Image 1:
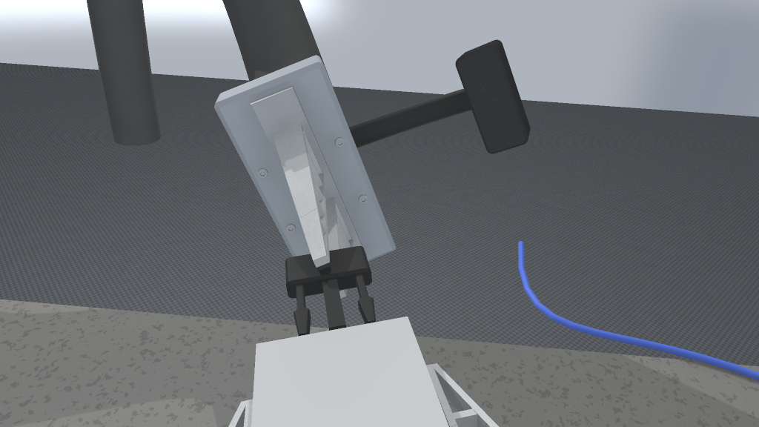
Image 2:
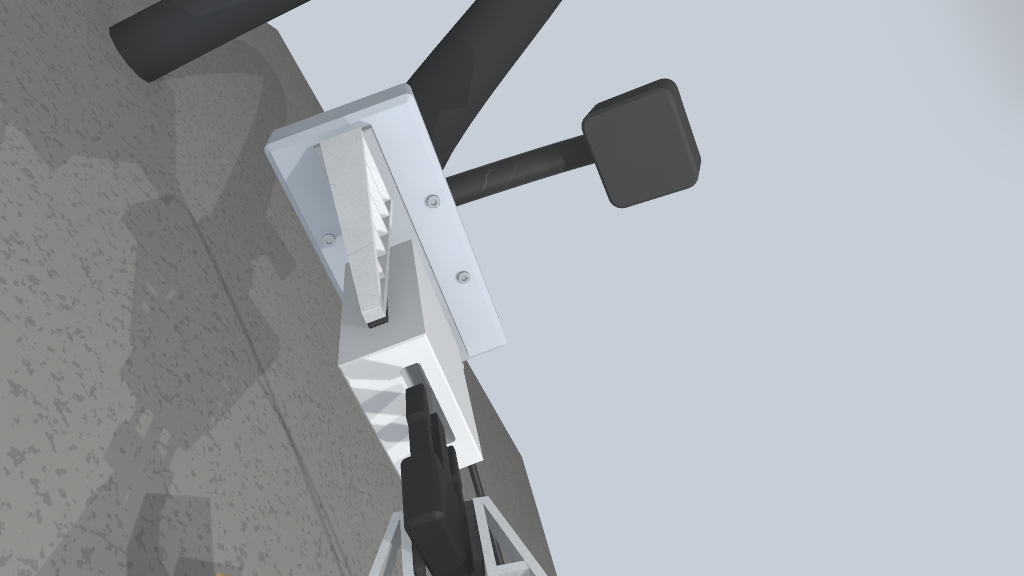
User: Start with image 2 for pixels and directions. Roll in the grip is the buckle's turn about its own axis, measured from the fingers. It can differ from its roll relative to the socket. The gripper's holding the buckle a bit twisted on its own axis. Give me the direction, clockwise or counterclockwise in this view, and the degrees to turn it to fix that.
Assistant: Clockwise, 15°
